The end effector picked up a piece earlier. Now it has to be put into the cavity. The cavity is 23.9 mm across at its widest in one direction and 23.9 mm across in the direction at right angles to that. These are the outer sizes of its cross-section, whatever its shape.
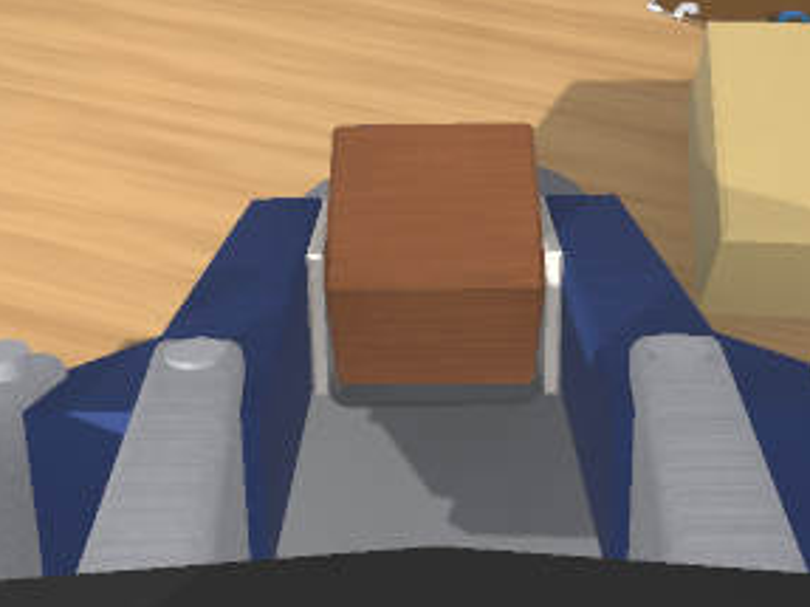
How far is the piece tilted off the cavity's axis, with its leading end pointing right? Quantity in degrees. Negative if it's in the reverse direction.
-3

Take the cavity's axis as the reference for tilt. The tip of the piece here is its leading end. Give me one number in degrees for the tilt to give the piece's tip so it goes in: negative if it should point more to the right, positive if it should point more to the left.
-3°

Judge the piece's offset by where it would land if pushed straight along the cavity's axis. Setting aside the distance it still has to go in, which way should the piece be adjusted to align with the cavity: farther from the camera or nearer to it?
Farther

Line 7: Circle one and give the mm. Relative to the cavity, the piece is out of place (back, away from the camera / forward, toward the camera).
Forward, toward the camera, 5.5 mm

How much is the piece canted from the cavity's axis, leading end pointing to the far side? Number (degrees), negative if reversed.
-1
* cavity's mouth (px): [434, 312]
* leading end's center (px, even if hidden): [434, 304]
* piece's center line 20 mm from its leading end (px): [433, 199]
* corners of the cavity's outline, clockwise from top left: [348, 240], [523, 235], [531, 392], [338, 395]
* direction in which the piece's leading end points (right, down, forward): [0.03, 0.64, 0.77]
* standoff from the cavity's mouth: 10.4 mm
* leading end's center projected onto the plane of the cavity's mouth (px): [439, 348]
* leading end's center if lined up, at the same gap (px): [429, 266]
